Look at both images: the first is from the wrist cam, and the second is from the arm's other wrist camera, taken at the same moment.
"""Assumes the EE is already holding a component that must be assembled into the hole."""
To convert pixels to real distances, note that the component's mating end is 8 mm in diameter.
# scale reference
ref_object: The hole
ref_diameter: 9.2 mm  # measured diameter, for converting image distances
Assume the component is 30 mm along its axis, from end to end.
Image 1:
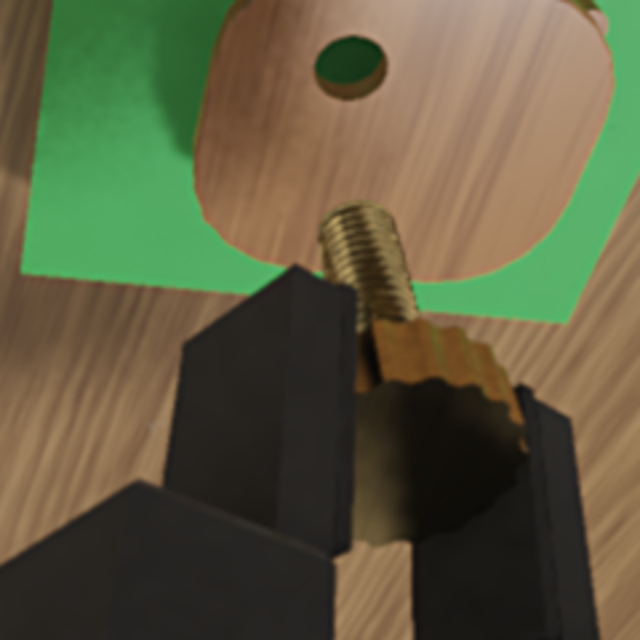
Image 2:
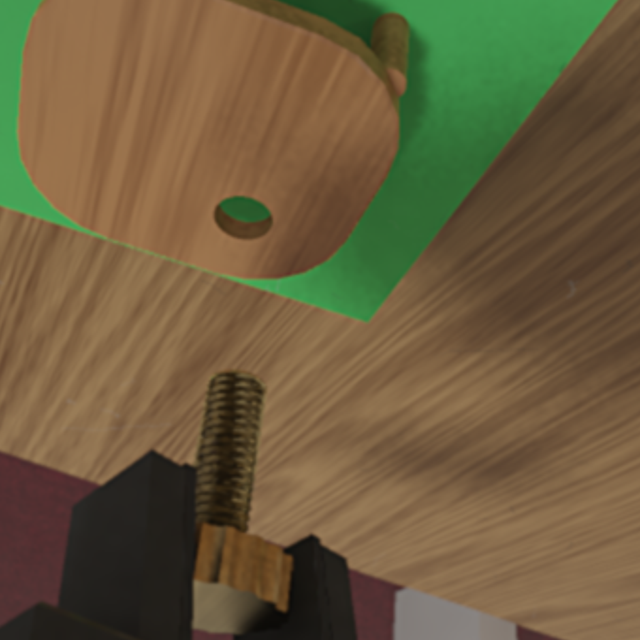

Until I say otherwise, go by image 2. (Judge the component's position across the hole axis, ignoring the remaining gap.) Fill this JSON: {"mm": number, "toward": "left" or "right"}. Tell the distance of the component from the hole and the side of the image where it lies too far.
{"mm": 3.8, "toward": "right"}
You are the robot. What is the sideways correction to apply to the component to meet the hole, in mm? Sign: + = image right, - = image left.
-3.8 mm
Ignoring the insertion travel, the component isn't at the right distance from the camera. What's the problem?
It's too close to the camera.
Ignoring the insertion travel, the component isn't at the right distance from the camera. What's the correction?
Move it farther from the camera.
